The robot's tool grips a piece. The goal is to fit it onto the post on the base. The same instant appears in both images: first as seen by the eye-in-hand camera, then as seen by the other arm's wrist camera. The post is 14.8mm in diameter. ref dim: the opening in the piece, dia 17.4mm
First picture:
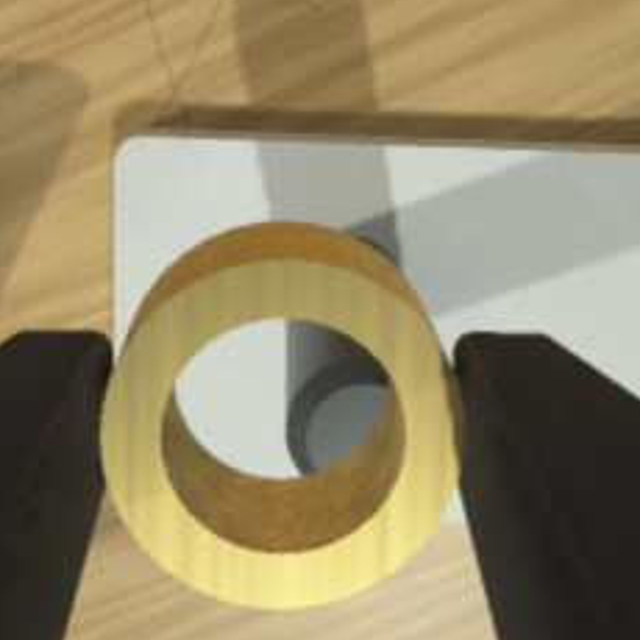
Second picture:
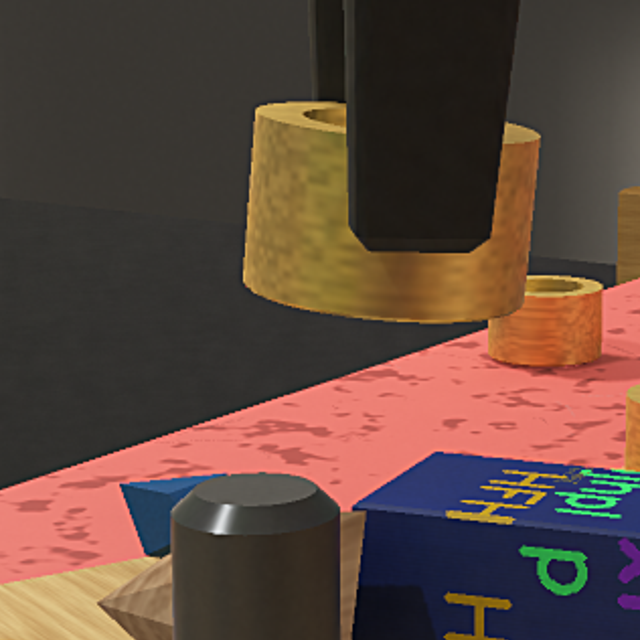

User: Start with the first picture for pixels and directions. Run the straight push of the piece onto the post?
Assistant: No. Tilt the piece's back end 5° away from the viewer, pivoting on its leading end. Shift the piece 6.8 mm to the right and 12.8 mm away from the viewer. Then guide it straight on.
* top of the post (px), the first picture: (364, 438)
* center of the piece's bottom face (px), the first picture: (282, 376)
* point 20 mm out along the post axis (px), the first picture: (376, 537)
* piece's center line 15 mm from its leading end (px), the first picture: (284, 434)
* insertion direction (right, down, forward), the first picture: [-0.05, -0.26, 0.96]
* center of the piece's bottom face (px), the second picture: (384, 292)
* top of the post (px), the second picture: (255, 488)
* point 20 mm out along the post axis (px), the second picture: (253, 266)
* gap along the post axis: 15.9 mm
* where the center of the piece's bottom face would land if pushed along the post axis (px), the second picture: (384, 460)
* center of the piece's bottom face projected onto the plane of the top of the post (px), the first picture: (282, 313)
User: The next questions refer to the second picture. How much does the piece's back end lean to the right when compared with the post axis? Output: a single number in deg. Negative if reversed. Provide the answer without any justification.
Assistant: 5
